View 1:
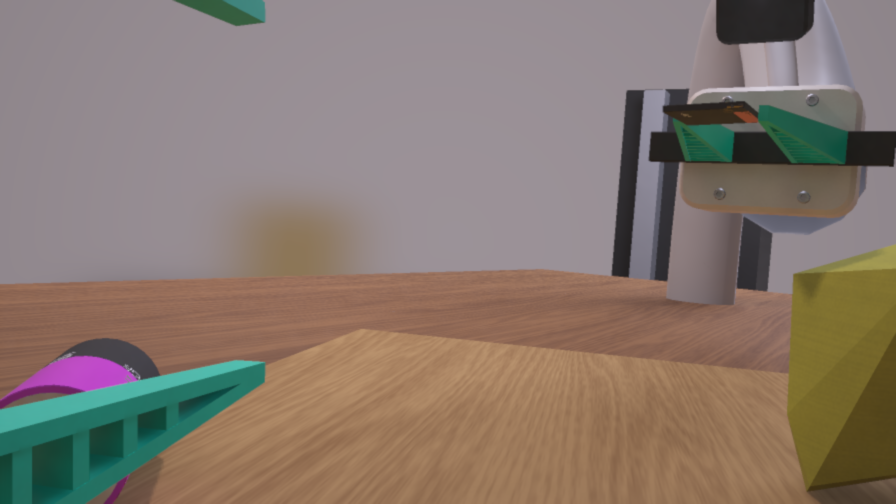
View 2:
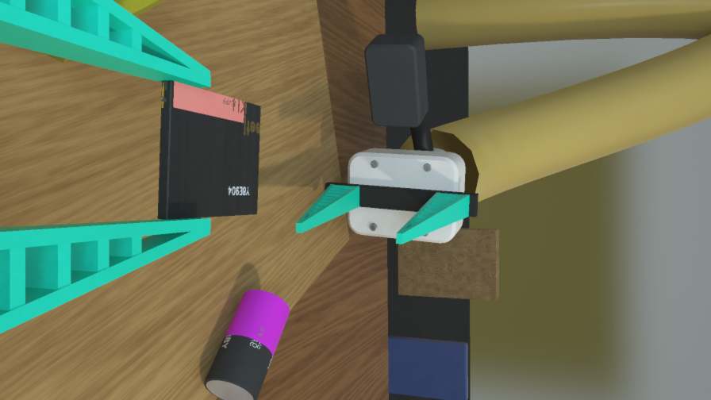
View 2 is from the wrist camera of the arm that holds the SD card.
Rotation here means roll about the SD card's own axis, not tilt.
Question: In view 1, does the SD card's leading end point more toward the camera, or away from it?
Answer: toward
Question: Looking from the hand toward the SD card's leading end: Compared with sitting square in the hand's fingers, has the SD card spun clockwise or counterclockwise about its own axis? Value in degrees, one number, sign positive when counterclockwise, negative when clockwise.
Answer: -2
